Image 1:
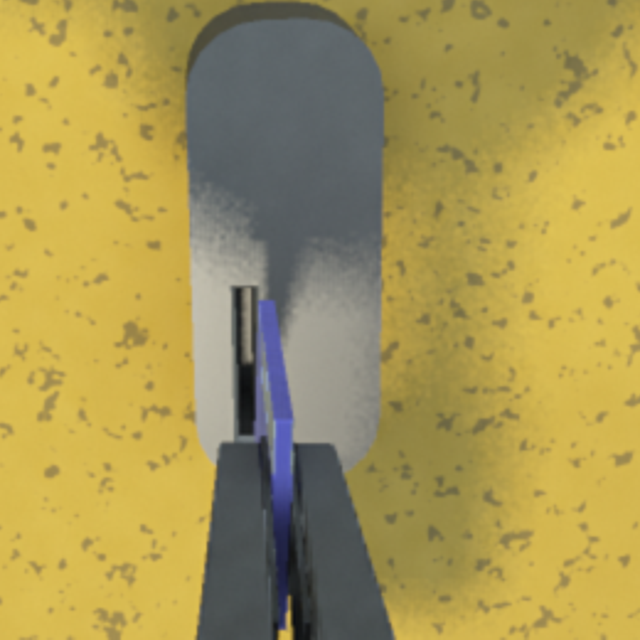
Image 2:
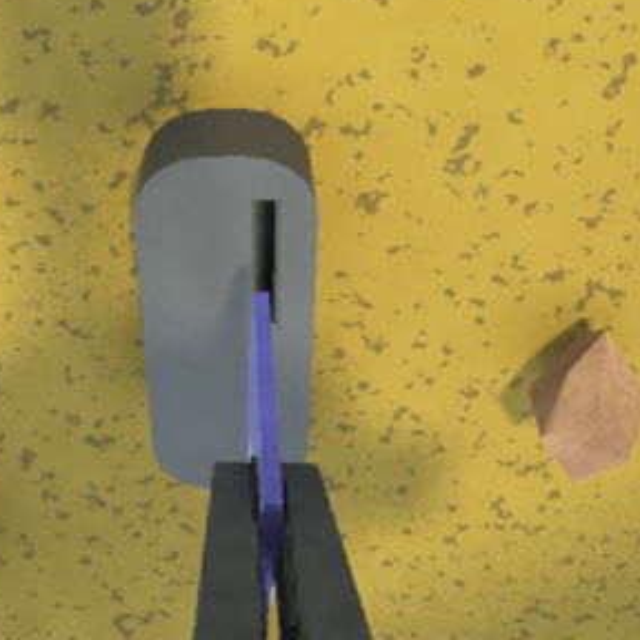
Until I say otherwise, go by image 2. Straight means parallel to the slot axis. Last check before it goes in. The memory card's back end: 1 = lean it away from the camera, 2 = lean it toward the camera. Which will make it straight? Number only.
2
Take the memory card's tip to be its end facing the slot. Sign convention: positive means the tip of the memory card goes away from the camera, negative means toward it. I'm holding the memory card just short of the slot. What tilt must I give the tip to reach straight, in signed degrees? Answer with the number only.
5
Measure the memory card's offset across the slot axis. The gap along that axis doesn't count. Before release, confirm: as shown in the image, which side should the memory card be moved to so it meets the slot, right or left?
Right
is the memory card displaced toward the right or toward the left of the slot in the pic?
toward the left
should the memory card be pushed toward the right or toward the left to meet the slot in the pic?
toward the right
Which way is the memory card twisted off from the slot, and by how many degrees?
Clockwise, 3°
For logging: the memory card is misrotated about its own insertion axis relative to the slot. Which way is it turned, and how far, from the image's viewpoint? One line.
clockwise 3 degrees
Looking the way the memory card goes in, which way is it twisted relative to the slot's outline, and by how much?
Clockwise, 3°
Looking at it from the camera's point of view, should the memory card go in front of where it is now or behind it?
front
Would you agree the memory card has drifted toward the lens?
No
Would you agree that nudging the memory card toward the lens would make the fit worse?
No
